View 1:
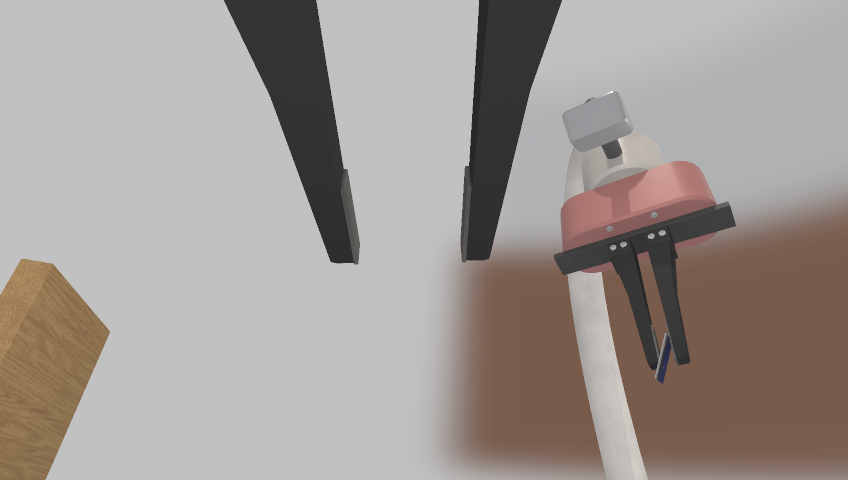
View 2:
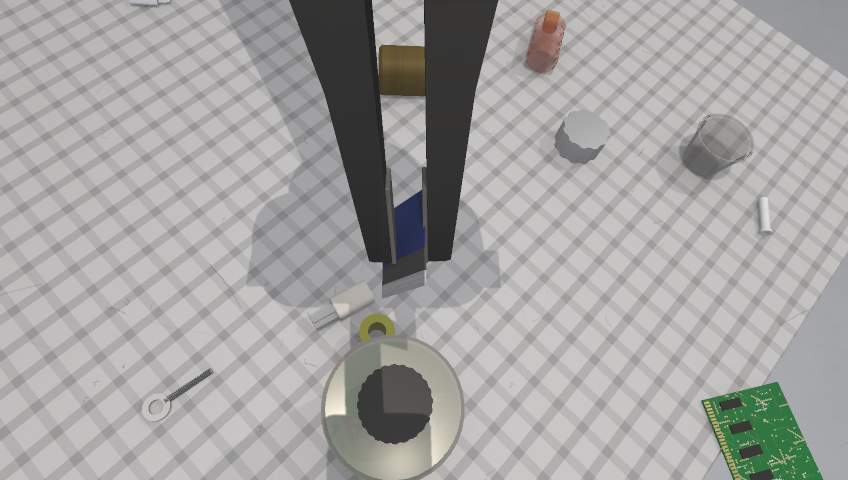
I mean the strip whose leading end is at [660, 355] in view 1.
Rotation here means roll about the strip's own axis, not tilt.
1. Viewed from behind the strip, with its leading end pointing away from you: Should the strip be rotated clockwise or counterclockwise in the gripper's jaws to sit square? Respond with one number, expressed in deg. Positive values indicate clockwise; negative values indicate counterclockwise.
28
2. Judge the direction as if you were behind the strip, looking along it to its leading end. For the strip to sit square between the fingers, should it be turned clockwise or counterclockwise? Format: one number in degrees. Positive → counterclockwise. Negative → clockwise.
-28
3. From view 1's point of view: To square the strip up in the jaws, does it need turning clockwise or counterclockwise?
Counterclockwise
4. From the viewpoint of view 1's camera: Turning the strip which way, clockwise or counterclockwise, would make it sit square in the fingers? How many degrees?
Counterclockwise, 28°
